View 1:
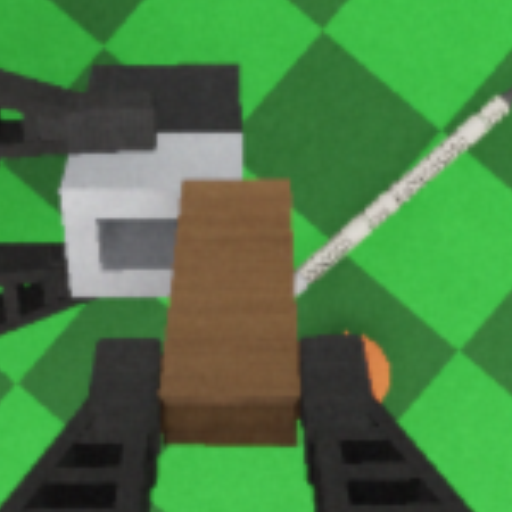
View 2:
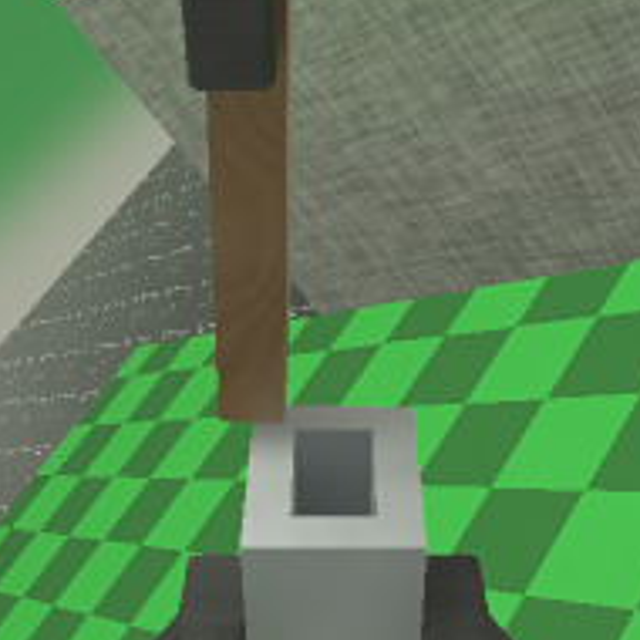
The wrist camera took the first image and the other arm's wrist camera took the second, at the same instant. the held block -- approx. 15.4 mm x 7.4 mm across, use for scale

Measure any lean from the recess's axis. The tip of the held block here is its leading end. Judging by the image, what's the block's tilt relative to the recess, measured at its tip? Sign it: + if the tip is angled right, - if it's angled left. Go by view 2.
-1.8°
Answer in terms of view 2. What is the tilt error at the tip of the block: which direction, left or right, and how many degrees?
Left, 1.8°
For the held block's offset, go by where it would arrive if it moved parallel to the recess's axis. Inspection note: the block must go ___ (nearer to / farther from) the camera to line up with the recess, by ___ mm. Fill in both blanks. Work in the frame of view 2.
Nearer to, 13 mm
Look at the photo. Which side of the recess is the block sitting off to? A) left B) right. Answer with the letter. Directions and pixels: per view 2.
A
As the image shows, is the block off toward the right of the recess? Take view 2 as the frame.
No
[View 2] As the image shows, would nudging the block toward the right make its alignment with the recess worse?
No
